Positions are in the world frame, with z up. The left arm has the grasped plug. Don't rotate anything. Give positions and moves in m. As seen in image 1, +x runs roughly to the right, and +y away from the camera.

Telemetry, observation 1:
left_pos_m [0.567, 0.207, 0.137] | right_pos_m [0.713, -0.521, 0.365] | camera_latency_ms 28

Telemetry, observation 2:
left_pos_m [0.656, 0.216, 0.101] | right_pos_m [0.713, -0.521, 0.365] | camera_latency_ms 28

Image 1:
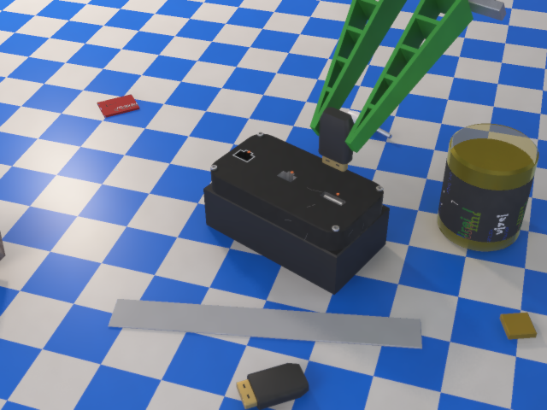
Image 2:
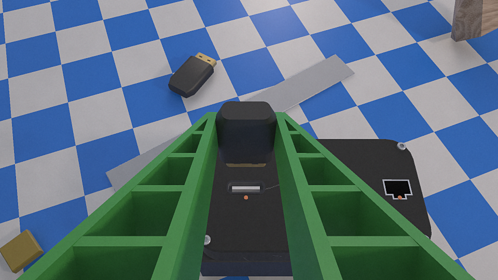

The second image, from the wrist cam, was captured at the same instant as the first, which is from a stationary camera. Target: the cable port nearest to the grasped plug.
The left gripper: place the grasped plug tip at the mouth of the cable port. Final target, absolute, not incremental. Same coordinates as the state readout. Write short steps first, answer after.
Now at [0.656, 0.216, 0.101]
Move by [0.000, 0.000, -0.027]
x: 0.656 + 0.000 = 0.656
y: 0.216 + 0.000 = 0.216
z: 0.101 - 0.027 = 0.074
So: [0.656, 0.216, 0.074]

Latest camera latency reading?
28 ms
